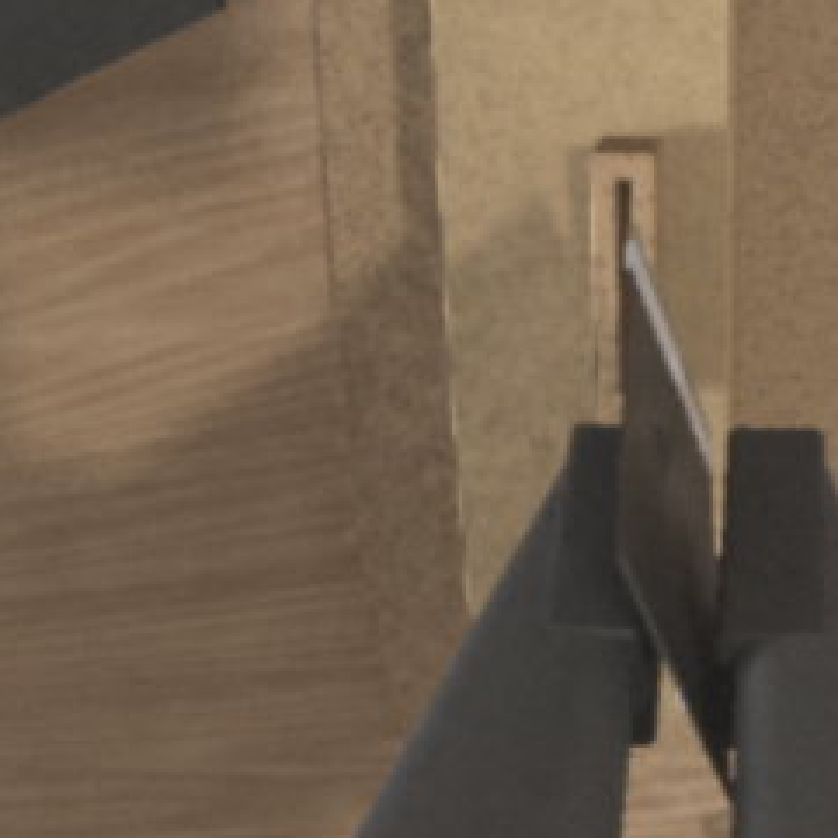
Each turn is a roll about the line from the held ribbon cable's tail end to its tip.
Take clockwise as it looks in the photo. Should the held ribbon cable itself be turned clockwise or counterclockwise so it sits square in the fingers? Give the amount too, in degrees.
Clockwise, 17°
